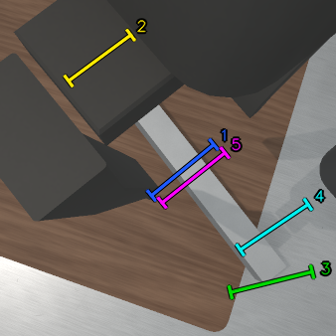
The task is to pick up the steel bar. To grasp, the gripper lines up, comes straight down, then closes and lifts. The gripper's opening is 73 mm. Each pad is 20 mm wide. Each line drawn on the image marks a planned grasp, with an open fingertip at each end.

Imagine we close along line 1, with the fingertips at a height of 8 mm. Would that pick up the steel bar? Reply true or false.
true
